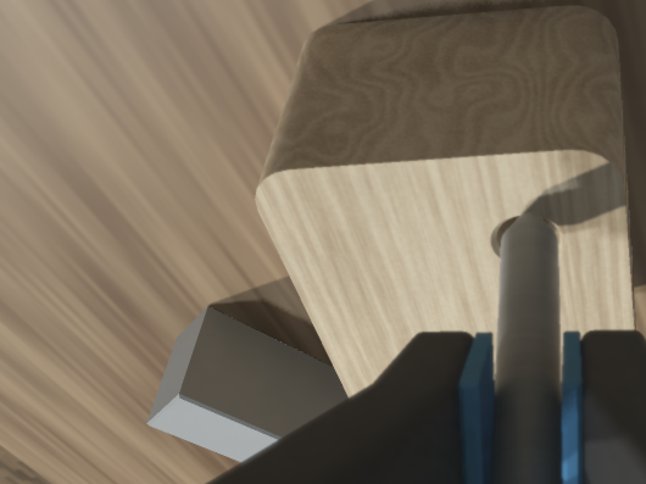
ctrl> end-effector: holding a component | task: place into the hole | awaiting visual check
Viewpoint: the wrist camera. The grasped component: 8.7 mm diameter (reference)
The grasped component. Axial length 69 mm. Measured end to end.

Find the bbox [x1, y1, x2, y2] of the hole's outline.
[496, 219, 560, 264]
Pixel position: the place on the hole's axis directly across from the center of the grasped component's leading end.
(528, 243)
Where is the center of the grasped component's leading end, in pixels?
(530, 221)
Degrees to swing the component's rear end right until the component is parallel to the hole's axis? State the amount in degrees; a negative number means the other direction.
-1
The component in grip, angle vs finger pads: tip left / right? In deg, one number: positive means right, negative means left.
-1
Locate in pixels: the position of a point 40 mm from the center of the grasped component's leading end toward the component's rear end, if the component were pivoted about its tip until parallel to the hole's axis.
(519, 441)
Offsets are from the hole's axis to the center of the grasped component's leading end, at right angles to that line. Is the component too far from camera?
No
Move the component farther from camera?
Yes
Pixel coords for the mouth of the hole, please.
(528, 242)
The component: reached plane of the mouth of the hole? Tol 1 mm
Yes
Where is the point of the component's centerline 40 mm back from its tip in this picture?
(527, 426)
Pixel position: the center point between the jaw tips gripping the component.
(530, 413)
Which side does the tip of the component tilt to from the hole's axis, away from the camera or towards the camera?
Away
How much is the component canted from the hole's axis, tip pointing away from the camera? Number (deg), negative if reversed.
5
